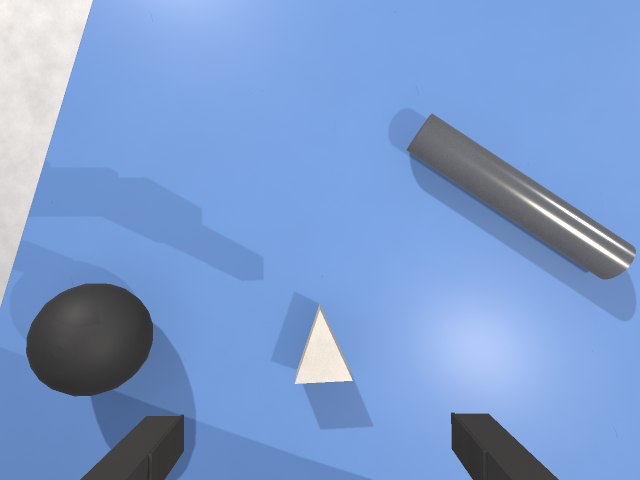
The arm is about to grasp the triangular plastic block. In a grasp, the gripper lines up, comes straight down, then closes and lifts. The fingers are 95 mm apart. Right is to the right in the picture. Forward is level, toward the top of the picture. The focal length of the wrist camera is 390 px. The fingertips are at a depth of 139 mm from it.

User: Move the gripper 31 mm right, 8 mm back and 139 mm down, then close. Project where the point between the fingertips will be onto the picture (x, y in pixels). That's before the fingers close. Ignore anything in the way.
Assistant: [361, 352]

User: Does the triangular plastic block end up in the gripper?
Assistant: Yes

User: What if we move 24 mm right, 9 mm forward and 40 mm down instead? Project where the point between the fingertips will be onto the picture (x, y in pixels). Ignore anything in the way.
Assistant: [370, 371]

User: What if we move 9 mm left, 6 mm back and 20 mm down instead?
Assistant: [295, 423]

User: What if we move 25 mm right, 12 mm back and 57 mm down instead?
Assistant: [367, 404]

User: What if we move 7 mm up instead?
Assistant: [318, 440]

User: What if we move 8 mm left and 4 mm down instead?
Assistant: [296, 427]

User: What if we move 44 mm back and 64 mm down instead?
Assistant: [317, 461]

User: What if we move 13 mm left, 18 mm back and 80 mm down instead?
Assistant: [294, 399]

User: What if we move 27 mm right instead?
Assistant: [392, 431]
